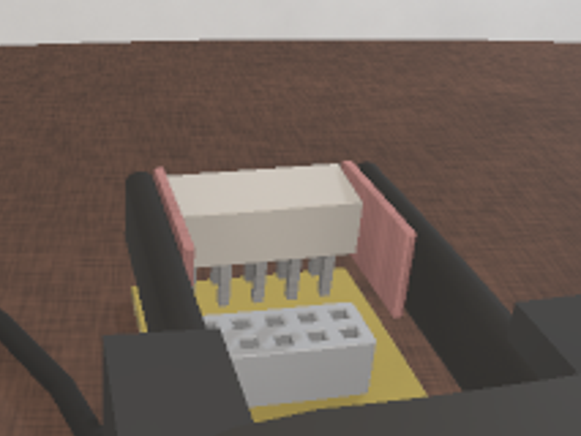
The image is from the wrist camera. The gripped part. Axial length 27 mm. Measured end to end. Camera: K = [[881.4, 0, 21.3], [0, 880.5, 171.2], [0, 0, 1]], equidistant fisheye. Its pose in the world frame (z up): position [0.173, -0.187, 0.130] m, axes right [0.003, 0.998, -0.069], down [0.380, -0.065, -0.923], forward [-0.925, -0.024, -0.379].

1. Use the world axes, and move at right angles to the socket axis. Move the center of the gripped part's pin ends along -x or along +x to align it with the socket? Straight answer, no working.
+x
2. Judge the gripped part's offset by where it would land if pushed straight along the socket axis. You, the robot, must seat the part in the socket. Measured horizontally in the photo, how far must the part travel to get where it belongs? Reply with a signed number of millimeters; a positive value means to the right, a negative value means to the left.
+6.7 mm
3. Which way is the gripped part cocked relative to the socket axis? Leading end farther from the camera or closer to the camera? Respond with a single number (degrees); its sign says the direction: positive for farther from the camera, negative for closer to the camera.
7
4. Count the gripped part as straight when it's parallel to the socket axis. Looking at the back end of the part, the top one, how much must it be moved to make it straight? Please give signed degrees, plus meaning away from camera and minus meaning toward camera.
+7°
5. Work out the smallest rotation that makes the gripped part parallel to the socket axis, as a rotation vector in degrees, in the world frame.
[0, -7, 0]
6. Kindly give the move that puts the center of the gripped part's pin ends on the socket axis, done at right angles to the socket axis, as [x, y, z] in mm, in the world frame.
[7.4, 4.9, 0.0]
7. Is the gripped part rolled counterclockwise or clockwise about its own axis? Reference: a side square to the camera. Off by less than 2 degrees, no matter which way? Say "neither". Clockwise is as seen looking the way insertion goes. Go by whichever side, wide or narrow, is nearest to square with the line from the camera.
counterclockwise
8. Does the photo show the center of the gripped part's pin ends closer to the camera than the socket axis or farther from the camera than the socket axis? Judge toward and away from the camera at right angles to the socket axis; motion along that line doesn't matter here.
farther
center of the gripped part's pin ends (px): x=253, y=289
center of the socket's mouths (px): x=279, y=329
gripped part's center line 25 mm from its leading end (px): x=260, y=196
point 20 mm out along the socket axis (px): x=285, y=252
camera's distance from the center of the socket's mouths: 20.5 cm
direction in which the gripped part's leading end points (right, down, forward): [0.07, 0.87, 0.49]
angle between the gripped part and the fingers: 83 degrees
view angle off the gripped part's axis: 53 degrees
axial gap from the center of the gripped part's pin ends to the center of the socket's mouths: 6.9 mm
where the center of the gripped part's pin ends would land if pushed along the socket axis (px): x=251, y=314
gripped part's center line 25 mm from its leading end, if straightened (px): x=258, y=190
